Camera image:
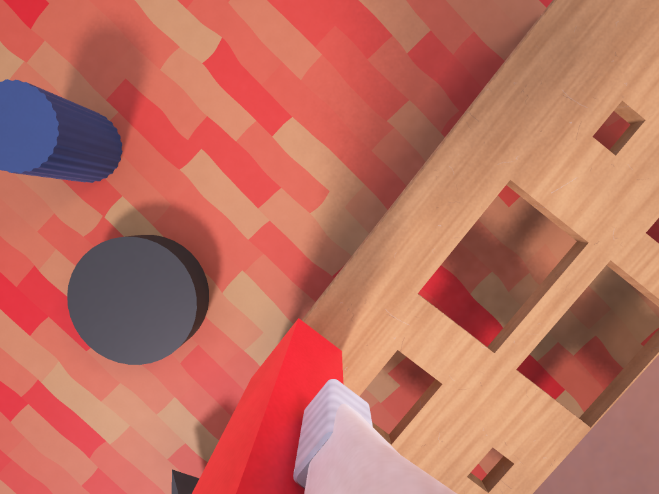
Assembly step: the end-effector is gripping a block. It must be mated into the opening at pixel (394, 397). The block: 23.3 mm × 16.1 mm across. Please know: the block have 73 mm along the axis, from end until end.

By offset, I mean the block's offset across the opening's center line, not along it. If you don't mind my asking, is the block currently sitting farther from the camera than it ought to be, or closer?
closer
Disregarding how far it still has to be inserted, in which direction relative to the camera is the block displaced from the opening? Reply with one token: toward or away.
toward
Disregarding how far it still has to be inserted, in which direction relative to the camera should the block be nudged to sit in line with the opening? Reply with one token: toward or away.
away
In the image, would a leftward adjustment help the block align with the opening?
No
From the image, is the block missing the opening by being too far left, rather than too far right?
Yes
